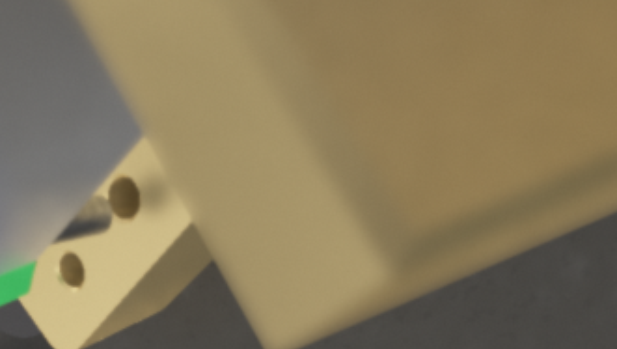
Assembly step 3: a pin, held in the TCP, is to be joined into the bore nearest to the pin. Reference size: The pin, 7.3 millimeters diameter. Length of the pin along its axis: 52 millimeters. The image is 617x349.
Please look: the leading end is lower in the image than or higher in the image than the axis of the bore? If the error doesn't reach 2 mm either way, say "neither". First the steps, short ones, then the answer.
Leading end at (99, 214), bore at (121, 199)
Gap along the axis ≈ 7.6 mm
Pushed straight in, it lands at (126, 205)
Its miss has a component of 7.5 px toward the bottom of the picture
Scale that way ≈ 5.24 px/mm
Offset = 7.5 / 5.24 = 1.4 mm
=> neither
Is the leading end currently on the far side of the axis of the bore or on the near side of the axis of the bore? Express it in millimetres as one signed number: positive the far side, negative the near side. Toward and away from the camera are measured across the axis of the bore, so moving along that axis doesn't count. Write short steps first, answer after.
Leading end at (99, 214), bore at (121, 199)
Gap along the axis ≈ 7.6 mm
Pushed straight in, it lands at (126, 205)
Its miss has a component of 3.4 px to the near side
Scale that way ≈ 3.95 px/mm
Offset = 3.4 / 3.95 = 0.9 mm
=> -0.9
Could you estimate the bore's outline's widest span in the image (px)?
43 px
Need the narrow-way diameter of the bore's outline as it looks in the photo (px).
32 px
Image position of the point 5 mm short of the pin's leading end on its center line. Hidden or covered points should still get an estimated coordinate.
(78, 218)
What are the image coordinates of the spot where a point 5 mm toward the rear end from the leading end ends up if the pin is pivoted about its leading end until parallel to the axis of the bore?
(81, 221)
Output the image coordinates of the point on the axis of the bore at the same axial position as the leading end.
(94, 208)
